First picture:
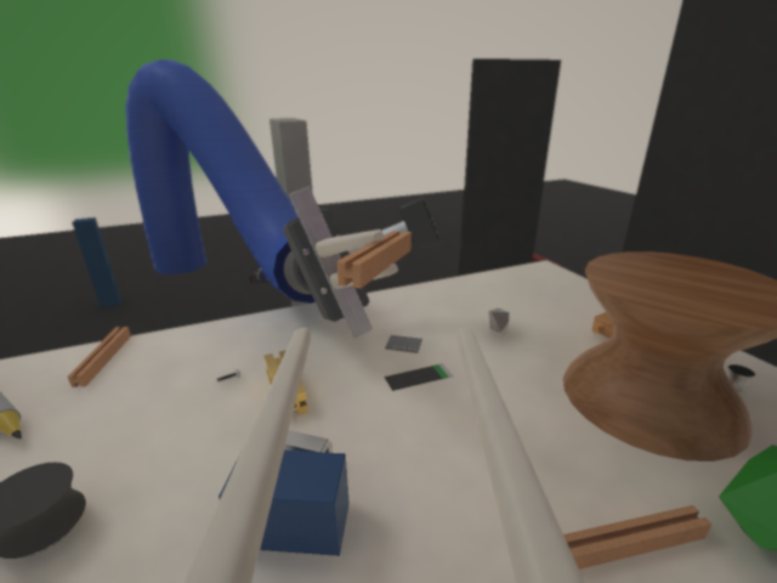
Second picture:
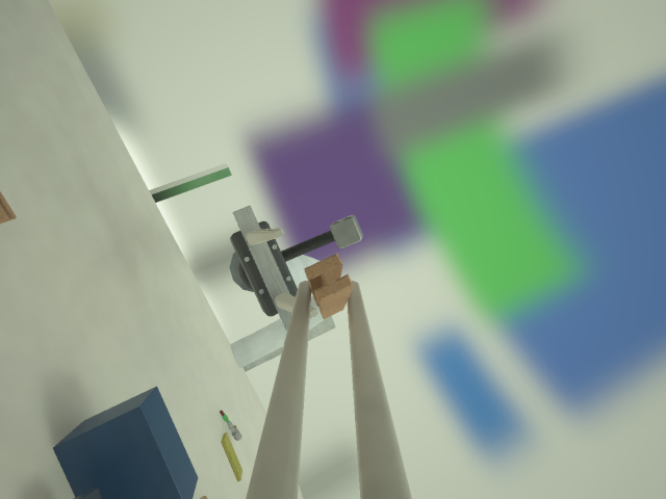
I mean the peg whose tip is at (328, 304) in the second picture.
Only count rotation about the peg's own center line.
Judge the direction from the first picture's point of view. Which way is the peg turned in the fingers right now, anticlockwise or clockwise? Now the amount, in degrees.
clockwise, 26°
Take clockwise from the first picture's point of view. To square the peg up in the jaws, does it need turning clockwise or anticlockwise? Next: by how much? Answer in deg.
anticlockwise, 26°
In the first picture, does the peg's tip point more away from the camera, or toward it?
toward
